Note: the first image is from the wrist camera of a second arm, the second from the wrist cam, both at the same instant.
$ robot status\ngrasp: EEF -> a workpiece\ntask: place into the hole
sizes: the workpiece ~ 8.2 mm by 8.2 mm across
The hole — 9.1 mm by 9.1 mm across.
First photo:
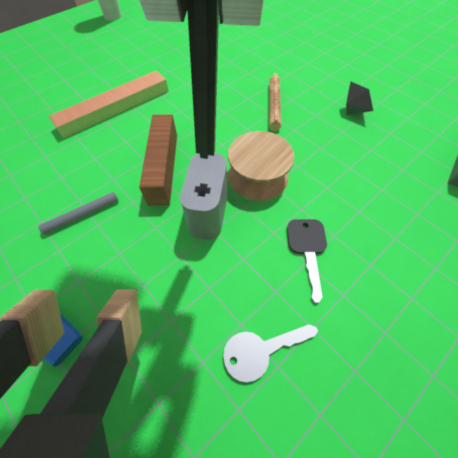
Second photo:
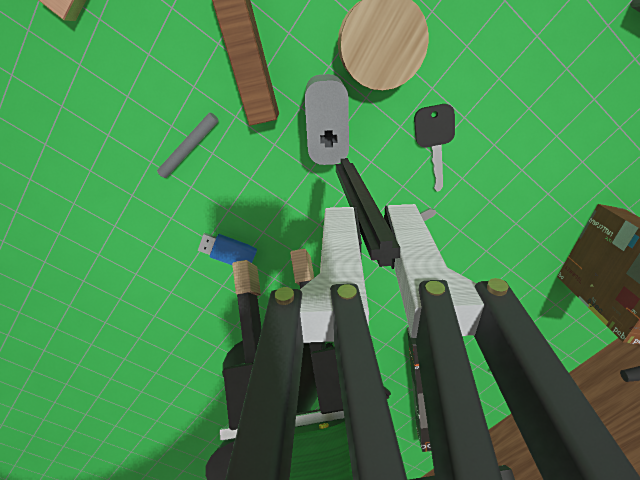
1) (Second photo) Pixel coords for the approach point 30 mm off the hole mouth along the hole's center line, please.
[331, 154]
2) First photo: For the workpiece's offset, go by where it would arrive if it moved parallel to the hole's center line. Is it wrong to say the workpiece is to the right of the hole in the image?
No
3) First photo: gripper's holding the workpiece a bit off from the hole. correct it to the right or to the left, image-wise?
to the left
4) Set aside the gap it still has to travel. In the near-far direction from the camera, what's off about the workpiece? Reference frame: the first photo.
It's too near the camera.
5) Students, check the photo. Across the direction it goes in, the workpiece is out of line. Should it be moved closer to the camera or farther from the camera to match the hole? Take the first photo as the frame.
Farther
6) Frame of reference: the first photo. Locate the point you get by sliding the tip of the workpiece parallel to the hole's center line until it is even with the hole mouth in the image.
[210, 197]
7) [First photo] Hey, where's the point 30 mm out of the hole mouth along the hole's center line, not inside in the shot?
[196, 150]
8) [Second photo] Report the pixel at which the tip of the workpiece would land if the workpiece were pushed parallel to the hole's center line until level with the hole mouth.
[339, 147]
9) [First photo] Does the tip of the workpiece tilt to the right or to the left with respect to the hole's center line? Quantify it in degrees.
4 degrees left
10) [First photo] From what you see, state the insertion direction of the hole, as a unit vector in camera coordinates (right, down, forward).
[0.01, 0.49, 0.87]
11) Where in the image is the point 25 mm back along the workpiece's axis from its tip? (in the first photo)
[204, 102]
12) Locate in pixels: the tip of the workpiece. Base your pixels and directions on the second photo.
[344, 166]
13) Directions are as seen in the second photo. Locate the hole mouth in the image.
[328, 139]
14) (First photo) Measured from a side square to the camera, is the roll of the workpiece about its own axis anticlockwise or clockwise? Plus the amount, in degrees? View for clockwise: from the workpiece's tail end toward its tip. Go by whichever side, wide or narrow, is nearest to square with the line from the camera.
11 degrees clockwise
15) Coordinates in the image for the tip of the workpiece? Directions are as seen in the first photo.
[205, 151]
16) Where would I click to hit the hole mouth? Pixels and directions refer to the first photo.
[202, 189]
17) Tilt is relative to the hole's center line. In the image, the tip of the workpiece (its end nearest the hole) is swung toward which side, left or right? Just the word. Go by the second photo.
left
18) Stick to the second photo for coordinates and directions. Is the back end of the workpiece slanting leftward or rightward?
It slants rightward.
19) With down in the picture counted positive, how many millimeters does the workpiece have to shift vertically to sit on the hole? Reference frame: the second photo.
-4.5 mm
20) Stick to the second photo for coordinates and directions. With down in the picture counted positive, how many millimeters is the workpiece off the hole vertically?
4.5 mm
